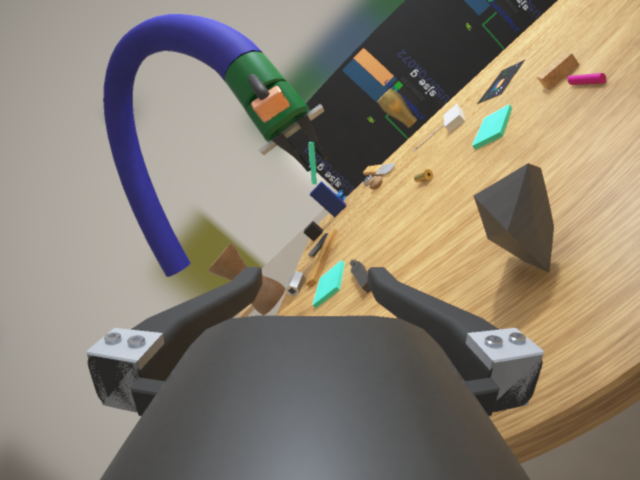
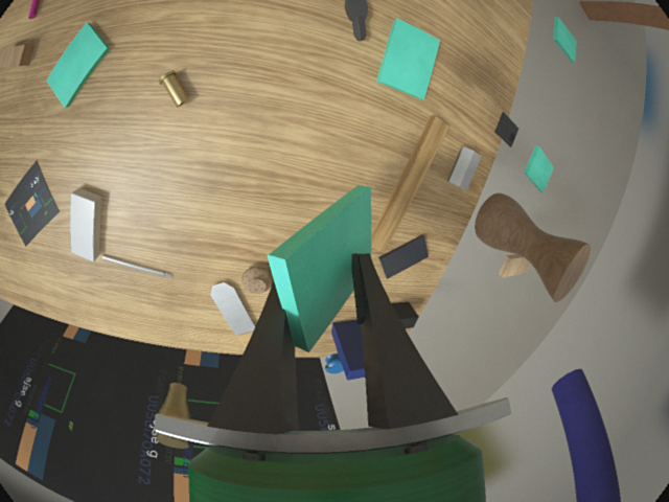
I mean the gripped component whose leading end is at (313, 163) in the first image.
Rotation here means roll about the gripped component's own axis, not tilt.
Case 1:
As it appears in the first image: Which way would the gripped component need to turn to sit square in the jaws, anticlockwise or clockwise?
anticlockwise
